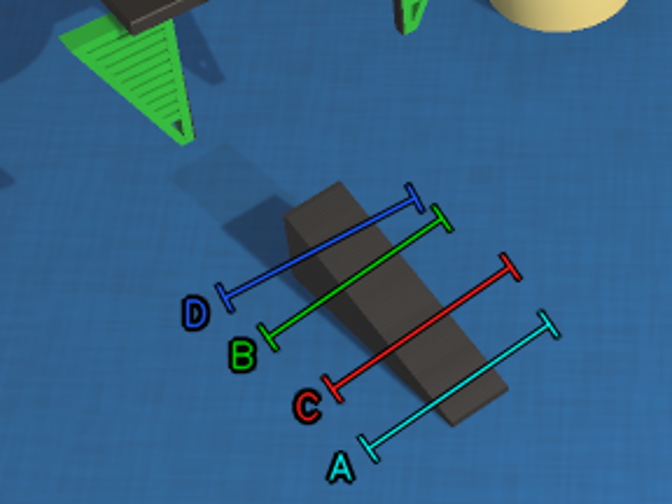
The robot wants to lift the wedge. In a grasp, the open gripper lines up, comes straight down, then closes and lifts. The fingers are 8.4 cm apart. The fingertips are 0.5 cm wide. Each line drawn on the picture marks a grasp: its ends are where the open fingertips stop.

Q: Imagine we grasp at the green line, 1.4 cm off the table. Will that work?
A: Yes
